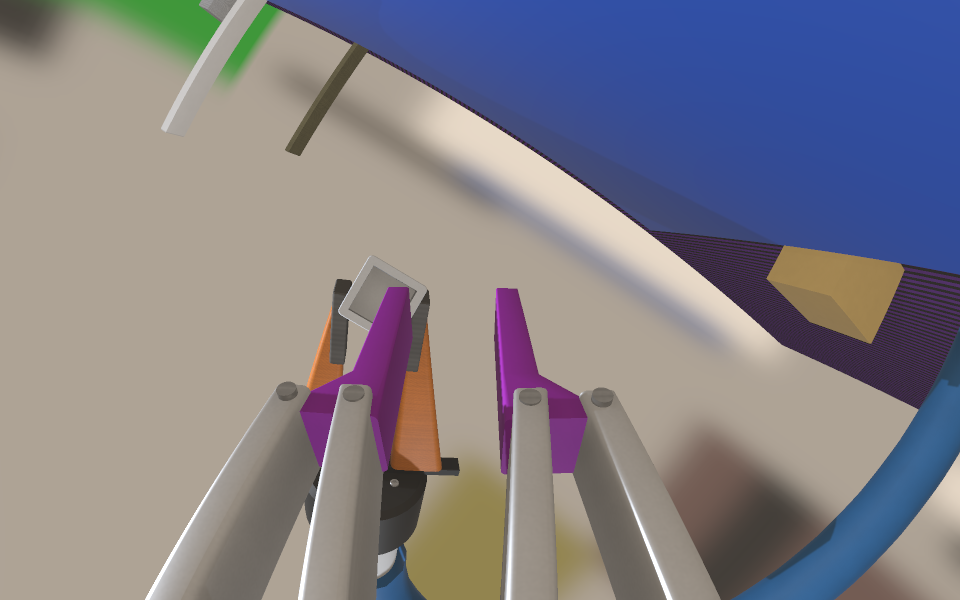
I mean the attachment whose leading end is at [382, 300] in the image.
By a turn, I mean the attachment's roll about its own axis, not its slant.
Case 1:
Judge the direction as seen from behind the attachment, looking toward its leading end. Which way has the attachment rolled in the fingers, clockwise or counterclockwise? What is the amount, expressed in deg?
Counterclockwise, 24°
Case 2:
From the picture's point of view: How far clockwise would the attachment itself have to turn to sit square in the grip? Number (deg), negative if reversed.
-24
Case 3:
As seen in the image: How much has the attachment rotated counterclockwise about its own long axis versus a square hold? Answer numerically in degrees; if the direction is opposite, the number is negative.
-24
